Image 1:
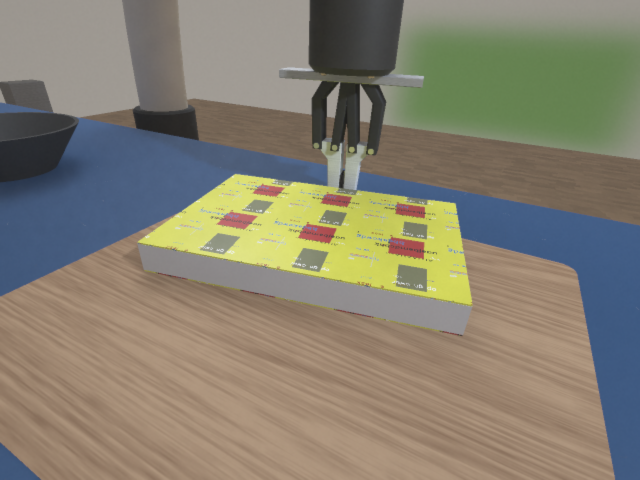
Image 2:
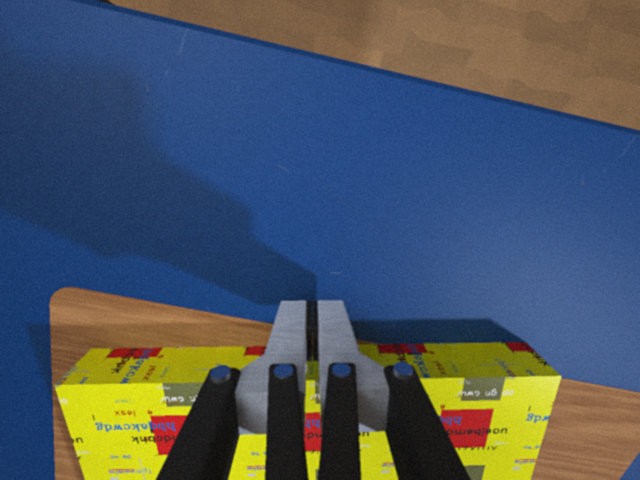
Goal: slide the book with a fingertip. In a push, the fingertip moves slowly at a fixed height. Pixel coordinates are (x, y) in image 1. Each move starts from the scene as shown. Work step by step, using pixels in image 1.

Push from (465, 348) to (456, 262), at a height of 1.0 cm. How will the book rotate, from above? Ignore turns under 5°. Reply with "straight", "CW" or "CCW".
Center of mass: (318, 233)
Looking along the push, its line passes 8.9 cm right of the center of mass.
Pushing on the right turns it counterclockwise.
Answer: CCW

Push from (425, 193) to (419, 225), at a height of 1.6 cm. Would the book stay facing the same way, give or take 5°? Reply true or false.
Center of mass: (318, 233)
Looking along the push, its line passes 6.4 cm left of the center of mass.
Pushing on the left turns it clockwise.
Answer: false

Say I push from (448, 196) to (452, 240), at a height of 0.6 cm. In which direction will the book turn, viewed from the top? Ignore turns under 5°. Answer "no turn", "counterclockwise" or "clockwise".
Center of mass: (318, 233)
Looking along the push, its line passes 8.9 cm left of the center of mass.
Pushing on the left turns it clockwise.
Answer: clockwise
